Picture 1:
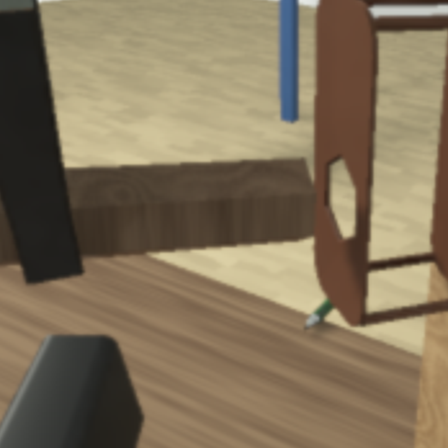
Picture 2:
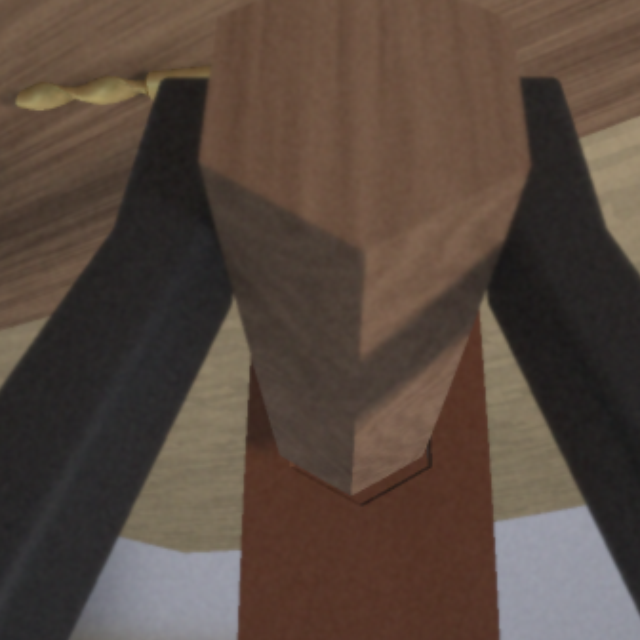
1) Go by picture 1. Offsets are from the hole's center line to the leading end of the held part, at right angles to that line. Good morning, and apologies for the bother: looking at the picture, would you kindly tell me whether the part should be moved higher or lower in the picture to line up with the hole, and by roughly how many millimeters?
Lower, by 1.1 mm
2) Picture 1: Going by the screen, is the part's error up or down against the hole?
The error is up on the screen.
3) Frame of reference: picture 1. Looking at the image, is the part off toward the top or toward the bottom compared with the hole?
It's off toward the top of the image.
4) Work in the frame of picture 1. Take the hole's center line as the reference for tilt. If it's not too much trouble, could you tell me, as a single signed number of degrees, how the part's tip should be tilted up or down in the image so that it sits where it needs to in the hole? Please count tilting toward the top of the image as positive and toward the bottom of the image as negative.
+2.7°
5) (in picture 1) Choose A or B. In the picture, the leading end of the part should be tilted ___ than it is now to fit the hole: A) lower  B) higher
B
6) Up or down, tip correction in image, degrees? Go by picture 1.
Up 2.7°
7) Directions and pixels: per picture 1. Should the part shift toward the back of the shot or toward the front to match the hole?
Toward the back
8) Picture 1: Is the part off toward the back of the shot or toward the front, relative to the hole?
Toward the front
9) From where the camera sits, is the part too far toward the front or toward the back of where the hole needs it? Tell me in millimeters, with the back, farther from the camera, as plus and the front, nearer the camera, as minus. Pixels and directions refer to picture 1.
-2.6 mm
